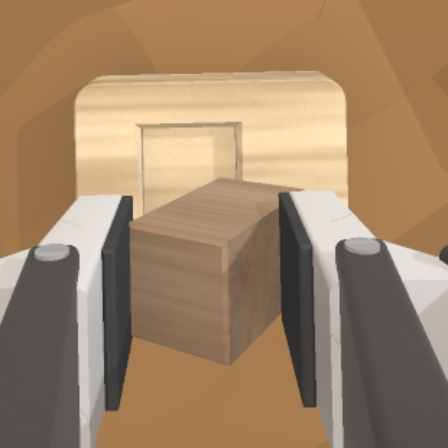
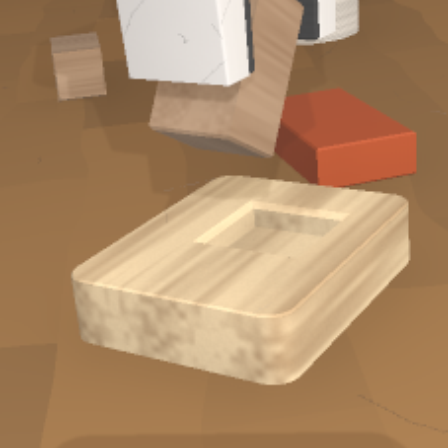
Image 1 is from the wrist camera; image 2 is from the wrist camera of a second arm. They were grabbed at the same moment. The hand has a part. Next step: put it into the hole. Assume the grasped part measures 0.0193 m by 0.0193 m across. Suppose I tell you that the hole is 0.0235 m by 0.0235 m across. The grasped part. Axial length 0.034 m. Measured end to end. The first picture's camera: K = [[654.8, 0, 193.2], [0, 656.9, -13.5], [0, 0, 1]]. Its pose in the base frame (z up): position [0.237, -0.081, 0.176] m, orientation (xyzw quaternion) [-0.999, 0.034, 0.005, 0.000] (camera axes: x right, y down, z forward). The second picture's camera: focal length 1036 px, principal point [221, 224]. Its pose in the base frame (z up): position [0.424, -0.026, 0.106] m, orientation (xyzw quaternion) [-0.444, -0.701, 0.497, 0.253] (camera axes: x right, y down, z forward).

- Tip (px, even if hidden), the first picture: [263, 229]
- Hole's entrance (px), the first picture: [189, 176]
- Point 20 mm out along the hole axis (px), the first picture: [187, 203]
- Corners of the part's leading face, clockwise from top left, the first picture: [224, 180], [303, 191], [304, 281], [226, 264]
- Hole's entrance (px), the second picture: [272, 227]
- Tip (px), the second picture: [211, 144]
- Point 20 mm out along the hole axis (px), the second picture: [266, 143]
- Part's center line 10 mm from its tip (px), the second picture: [221, 97]
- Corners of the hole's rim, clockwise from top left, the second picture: [201, 239], [253, 203], [341, 215], [294, 254]
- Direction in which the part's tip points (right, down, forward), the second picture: [-0.21, 0.98, -0.06]
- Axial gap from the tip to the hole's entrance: 24.5 mm
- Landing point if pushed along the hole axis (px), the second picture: [221, 251]
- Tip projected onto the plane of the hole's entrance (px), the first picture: [253, 192]
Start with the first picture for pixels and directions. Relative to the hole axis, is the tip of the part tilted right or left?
Right
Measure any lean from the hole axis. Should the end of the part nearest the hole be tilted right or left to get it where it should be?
left
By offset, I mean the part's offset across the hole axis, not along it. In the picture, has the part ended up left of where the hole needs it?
No
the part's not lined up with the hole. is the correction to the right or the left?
to the left
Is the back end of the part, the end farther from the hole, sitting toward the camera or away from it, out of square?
Toward the camera
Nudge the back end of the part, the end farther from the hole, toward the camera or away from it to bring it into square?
Away from it
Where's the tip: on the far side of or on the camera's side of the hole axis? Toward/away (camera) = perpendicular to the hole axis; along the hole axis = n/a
Far side
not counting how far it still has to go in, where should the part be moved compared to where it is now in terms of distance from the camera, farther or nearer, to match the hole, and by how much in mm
nearer, 5.4 mm
